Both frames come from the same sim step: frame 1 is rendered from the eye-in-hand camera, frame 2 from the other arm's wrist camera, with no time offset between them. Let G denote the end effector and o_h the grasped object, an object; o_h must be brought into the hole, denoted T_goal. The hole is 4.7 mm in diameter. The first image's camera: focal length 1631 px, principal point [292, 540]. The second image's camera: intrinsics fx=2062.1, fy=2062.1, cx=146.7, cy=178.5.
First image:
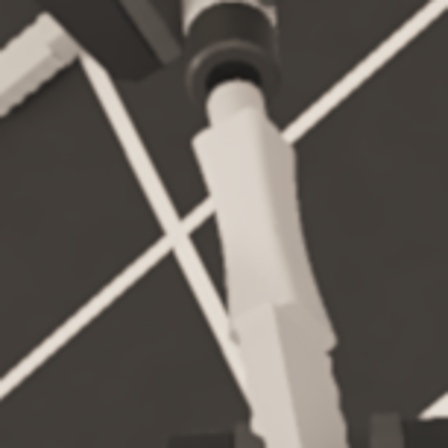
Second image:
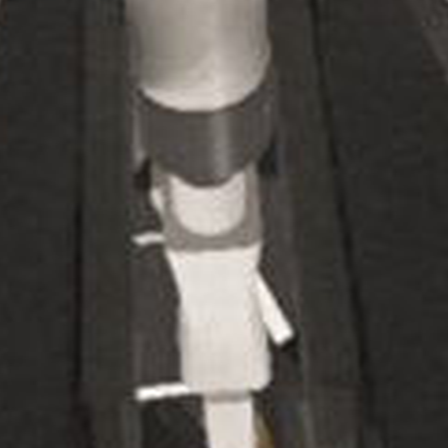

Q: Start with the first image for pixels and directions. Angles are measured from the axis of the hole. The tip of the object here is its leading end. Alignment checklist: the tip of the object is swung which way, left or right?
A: left
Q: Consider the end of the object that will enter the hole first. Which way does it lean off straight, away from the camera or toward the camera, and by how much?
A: Toward the camera, 8°
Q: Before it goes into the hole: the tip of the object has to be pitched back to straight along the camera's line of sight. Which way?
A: Away from the lens
